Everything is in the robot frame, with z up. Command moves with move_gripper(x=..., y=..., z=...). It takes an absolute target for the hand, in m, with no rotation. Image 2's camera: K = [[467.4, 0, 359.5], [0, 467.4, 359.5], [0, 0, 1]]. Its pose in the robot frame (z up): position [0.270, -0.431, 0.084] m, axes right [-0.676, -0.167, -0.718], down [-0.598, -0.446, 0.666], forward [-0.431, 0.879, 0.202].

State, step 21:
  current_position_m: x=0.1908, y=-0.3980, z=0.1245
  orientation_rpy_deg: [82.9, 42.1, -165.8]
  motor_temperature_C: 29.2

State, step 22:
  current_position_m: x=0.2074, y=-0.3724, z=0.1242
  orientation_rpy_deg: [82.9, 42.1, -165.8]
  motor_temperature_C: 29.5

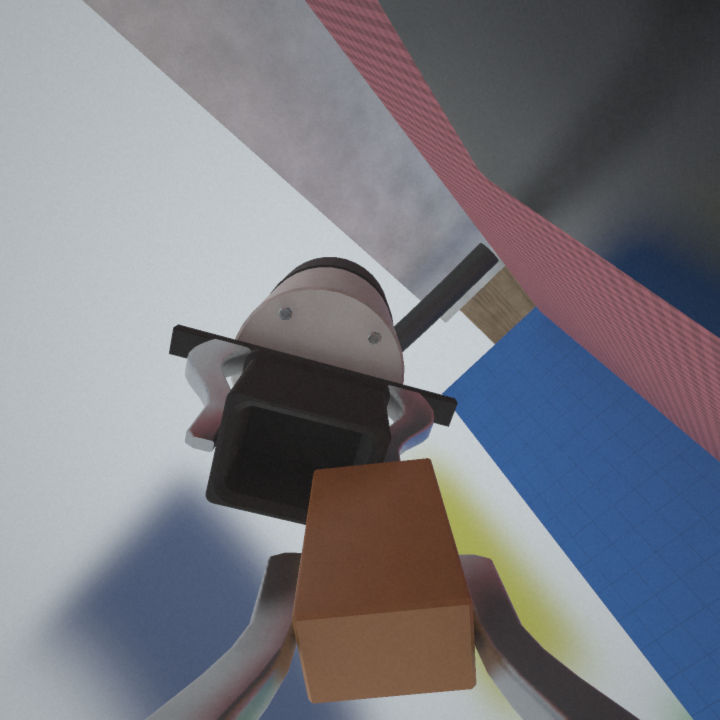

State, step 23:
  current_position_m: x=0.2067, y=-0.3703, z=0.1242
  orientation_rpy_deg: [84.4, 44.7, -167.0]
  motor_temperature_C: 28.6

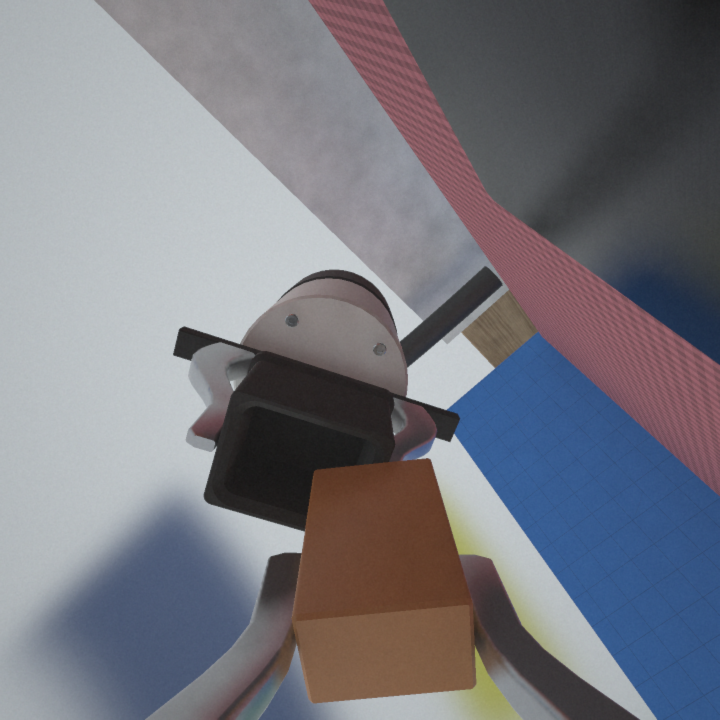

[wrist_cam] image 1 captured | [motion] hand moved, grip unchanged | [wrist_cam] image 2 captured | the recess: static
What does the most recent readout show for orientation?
[84.4, 44.7, -167.0]

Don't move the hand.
move_gripper(x=0.2067, y=-0.3703, z=0.1242)
